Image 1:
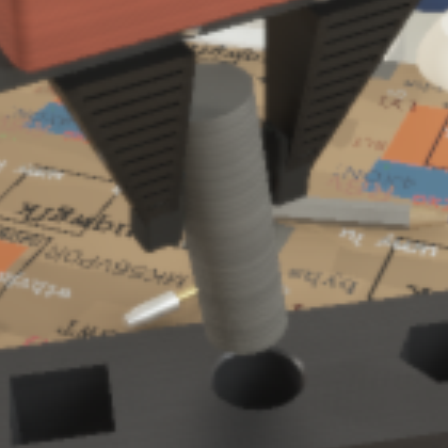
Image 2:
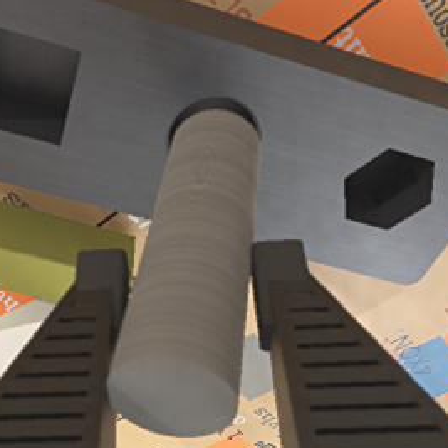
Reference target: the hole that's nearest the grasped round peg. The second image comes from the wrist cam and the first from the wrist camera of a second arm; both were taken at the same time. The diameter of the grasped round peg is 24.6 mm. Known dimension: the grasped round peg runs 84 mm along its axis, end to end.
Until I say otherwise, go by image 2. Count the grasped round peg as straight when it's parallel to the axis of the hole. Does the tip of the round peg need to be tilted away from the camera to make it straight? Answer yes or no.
yes
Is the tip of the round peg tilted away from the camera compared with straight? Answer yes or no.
no
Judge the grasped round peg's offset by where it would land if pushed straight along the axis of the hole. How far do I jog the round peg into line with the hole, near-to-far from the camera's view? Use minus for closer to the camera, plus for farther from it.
+6.0 mm
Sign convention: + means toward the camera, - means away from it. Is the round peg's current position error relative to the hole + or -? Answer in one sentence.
The error is +.
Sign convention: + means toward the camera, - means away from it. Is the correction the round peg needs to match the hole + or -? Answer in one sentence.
The correction is -.
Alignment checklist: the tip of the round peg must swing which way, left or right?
left
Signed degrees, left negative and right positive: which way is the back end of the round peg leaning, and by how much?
-9°
